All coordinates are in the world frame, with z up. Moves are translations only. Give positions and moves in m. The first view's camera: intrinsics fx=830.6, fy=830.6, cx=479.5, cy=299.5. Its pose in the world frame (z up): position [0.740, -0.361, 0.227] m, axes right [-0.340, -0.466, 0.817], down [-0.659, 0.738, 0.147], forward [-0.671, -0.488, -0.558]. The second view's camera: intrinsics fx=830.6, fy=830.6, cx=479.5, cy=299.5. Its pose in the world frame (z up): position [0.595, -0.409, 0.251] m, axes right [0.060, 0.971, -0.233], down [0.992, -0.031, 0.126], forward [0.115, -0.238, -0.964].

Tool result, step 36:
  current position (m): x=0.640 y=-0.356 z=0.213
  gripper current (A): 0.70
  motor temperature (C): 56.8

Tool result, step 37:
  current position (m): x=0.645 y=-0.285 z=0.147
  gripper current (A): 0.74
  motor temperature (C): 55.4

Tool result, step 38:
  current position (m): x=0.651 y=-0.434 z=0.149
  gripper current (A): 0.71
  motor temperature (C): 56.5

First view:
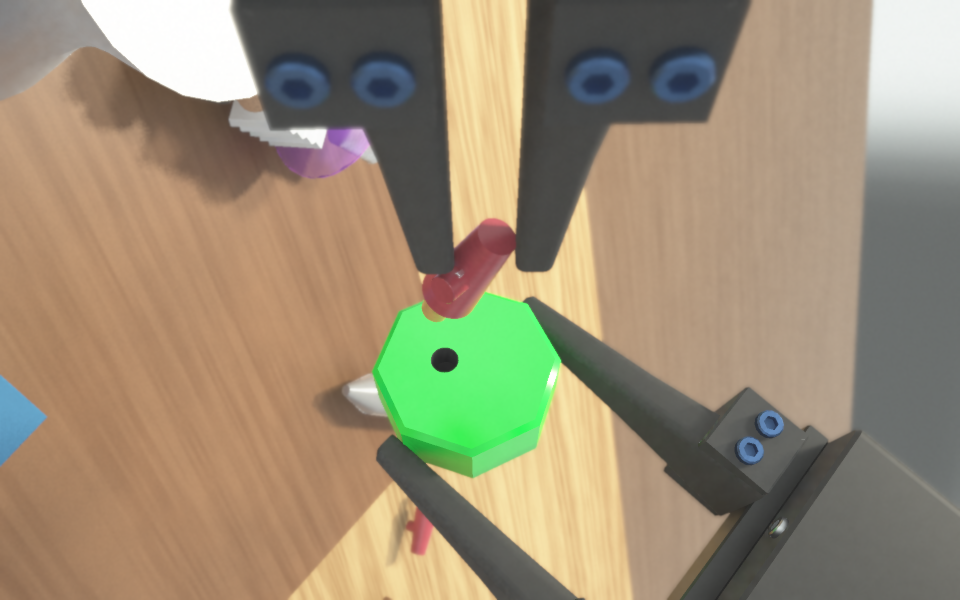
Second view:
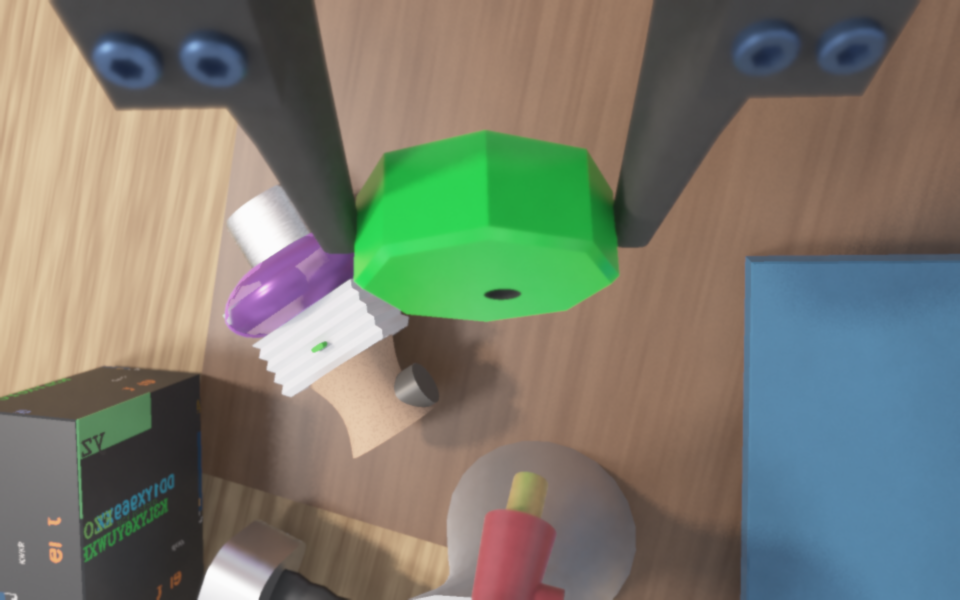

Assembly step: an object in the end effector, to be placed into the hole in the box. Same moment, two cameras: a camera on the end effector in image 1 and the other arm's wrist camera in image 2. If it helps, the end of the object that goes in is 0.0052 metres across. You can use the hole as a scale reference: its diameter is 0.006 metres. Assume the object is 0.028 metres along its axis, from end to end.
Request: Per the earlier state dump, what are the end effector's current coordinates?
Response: x=0.651 y=-0.434 z=0.149
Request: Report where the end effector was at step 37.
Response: x=0.645 y=-0.285 z=0.147
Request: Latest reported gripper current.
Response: 0.71 A
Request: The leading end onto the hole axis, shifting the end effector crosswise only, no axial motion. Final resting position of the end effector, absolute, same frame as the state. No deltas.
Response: x=0.652 y=-0.438 z=0.148
